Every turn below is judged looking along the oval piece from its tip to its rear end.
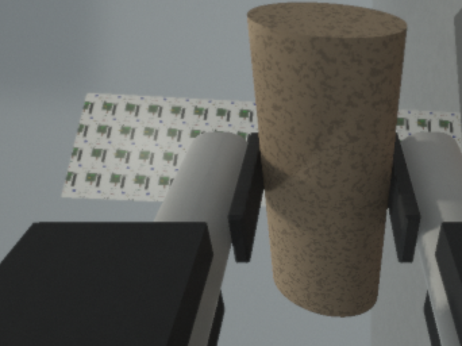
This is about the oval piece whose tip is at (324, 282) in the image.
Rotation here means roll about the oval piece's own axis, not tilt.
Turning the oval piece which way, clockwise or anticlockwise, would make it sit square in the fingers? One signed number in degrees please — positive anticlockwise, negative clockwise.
-17
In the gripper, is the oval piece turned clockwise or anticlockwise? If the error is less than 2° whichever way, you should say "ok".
anticlockwise
